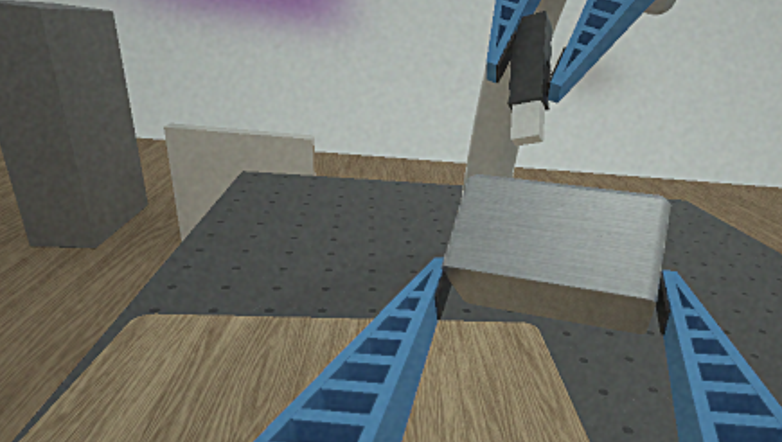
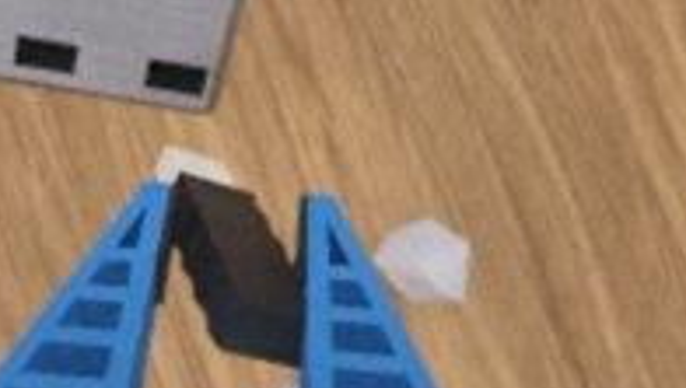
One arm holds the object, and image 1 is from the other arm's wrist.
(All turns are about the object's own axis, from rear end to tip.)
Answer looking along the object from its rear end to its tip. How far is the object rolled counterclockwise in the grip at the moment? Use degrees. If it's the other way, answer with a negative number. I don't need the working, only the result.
-22

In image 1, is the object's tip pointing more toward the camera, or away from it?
Toward

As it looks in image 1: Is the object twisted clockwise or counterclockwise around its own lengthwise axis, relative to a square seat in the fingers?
Counterclockwise
